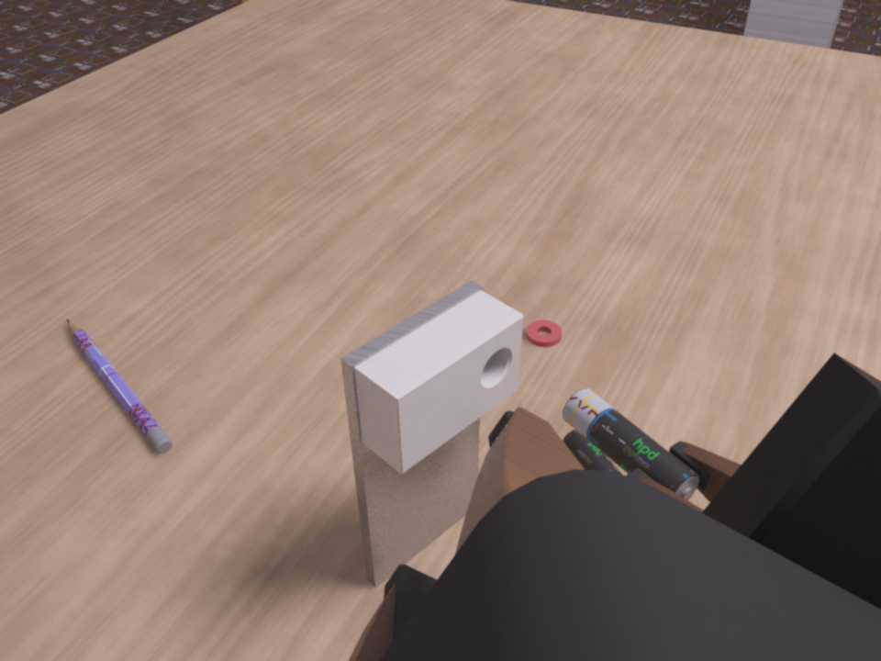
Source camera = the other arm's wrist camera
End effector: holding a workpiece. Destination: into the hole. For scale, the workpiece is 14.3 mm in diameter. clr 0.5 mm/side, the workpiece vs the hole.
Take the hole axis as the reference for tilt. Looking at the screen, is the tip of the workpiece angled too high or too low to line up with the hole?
Too high
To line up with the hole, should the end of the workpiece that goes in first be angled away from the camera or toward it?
toward
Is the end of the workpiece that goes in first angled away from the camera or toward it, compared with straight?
away
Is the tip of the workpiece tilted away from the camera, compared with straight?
Yes
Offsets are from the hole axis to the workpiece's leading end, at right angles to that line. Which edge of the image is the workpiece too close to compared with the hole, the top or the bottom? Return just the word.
top
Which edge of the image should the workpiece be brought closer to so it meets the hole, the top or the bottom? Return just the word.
bottom
